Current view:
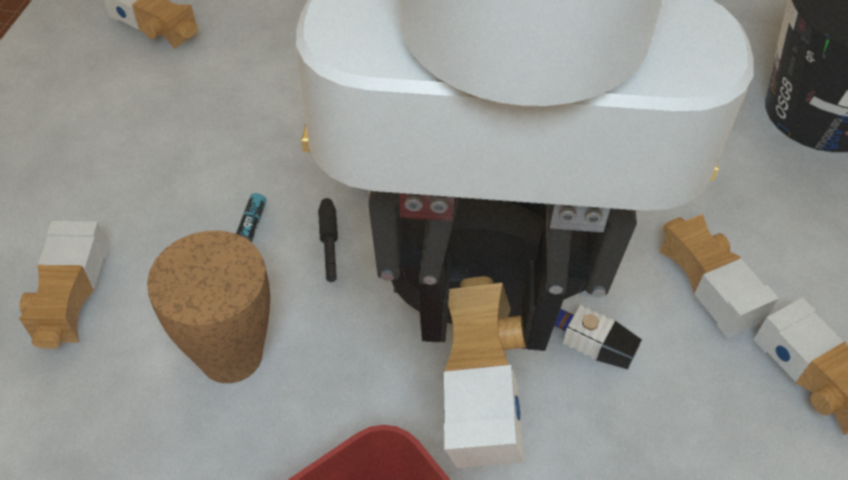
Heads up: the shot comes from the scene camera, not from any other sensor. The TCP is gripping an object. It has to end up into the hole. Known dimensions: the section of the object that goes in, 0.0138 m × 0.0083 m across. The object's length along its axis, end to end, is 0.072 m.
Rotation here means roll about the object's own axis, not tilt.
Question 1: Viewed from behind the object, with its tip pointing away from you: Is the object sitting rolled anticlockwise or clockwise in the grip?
Anticlockwise
